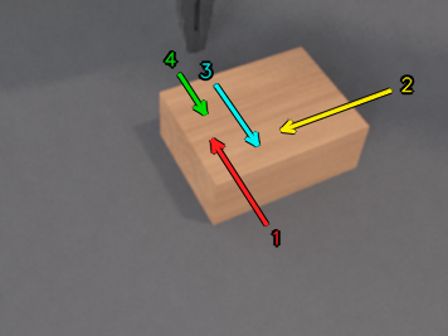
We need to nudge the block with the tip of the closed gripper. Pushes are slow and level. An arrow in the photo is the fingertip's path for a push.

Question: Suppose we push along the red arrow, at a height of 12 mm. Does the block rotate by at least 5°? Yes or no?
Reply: Yes
